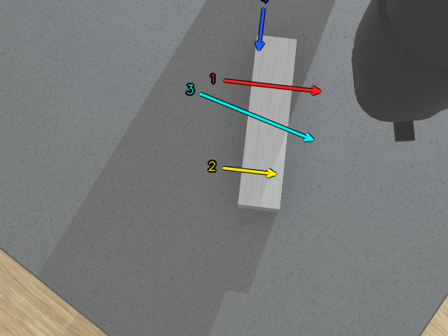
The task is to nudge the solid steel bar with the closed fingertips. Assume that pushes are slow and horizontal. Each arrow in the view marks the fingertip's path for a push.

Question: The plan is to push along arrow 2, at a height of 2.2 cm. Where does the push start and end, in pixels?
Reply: From (223, 168) to (274, 173)

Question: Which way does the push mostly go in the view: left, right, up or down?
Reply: right

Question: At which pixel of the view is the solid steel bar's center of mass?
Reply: (267, 123)

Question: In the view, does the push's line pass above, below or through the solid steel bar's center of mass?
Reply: Below it

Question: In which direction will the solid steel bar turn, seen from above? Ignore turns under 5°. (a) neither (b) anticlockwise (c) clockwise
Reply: b
